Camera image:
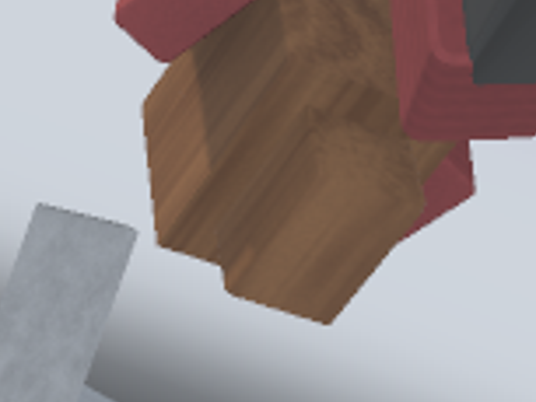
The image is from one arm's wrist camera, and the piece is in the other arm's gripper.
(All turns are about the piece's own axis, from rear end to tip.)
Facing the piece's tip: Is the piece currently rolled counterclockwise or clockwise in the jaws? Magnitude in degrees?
19° counterclockwise
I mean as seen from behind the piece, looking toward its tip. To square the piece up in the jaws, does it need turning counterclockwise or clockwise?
Counterclockwise
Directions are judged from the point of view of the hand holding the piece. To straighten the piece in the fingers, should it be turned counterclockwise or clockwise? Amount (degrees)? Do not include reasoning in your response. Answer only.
19° counterclockwise
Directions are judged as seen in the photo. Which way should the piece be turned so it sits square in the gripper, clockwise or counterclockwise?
Clockwise
